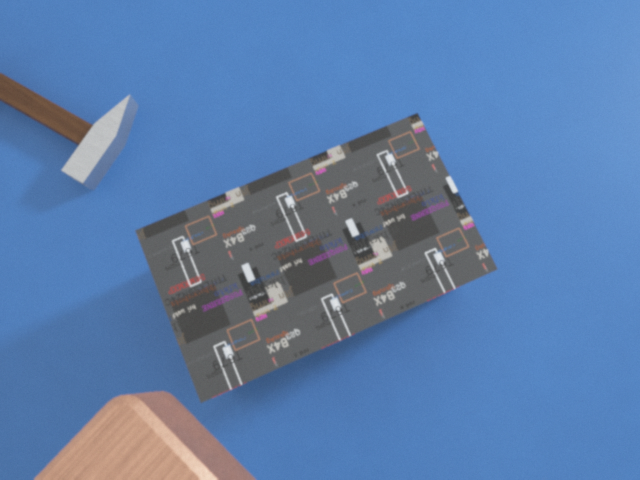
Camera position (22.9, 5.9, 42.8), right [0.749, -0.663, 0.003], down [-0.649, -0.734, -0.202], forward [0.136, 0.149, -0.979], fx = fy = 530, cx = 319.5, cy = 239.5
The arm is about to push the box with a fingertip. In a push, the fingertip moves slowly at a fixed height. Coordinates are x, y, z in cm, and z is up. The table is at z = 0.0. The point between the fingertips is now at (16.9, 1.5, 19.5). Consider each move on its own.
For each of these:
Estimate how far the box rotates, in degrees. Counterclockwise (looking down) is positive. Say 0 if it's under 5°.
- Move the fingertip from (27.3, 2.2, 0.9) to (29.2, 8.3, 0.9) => 18
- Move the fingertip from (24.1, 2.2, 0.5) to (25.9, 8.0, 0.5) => 0
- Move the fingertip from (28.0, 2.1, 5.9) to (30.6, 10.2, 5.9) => 28
